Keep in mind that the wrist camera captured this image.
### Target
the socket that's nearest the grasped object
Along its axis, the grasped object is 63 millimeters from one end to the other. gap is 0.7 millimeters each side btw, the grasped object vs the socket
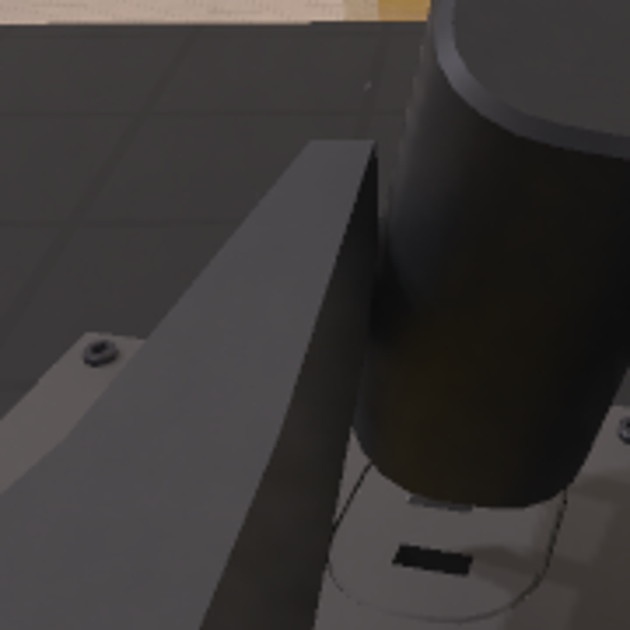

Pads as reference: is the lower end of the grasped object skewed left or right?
Left
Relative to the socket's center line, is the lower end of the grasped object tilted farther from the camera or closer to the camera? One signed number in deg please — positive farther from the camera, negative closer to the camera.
22
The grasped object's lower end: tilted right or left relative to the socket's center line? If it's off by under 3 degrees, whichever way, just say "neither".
Left
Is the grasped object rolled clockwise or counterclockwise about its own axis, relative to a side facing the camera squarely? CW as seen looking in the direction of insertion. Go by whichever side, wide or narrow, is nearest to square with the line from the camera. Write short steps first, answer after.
Across its lower end, its midline runs from (414, 440) to (475, 450)
Square to the camera, that would run from (415, 435) to (473, 455)
So it's rolled about 11° counterclockwise
Answer: Counterclockwise
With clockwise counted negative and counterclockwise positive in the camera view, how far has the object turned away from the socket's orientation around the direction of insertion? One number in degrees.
+13°
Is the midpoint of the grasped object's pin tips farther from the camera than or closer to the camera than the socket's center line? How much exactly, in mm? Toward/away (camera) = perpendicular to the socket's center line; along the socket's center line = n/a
1.6 mm farther
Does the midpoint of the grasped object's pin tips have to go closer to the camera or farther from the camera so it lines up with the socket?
Closer
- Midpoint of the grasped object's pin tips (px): (444, 445)
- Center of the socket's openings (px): (451, 515)
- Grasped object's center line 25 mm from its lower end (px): (493, 297)
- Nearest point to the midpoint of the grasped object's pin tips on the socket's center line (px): (449, 455)
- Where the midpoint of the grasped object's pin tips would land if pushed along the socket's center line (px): (446, 505)
